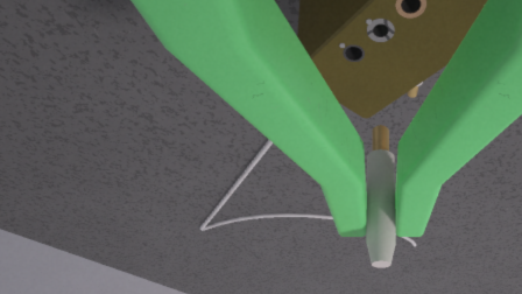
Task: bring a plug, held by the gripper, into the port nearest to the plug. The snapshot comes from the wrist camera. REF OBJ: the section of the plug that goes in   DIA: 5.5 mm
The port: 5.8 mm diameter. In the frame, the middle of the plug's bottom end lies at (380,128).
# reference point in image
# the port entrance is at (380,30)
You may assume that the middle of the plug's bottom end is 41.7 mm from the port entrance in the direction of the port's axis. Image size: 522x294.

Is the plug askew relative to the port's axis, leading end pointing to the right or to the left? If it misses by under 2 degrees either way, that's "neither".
neither
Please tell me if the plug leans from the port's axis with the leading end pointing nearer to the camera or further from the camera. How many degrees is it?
1 degree further
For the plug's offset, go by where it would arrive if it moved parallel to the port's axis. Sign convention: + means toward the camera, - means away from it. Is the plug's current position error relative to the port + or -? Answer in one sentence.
The error is +.
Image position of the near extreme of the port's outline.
(380,23)
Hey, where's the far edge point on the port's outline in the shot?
(380,37)
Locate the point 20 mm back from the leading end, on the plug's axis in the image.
(380,182)
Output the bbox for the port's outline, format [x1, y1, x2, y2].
[372, 23, 388, 37]
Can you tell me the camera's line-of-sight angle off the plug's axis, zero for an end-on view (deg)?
53
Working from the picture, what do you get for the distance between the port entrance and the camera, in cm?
18.5 cm
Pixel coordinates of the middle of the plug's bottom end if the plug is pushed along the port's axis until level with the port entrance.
(380,28)
